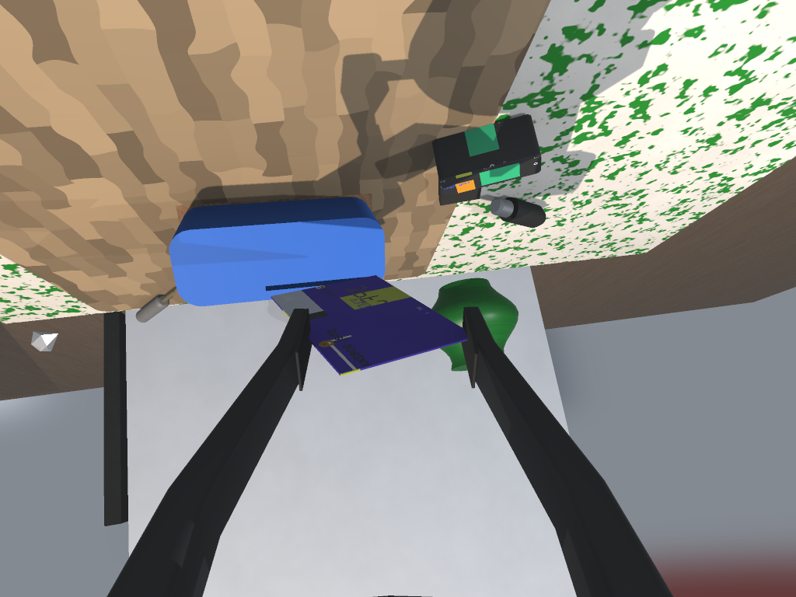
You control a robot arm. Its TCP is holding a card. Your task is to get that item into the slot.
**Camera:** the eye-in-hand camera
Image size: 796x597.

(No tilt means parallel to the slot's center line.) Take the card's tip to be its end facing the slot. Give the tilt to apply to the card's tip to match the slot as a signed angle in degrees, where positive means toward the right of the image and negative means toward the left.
+16°
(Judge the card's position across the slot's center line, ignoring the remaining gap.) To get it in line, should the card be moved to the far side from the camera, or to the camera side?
To the far side from the camera, 14.1 mm.
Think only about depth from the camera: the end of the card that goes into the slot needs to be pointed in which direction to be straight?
Toward the camera
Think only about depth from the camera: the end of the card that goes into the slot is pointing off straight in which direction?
Away from the camera
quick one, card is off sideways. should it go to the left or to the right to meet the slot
to the left
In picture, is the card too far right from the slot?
Yes
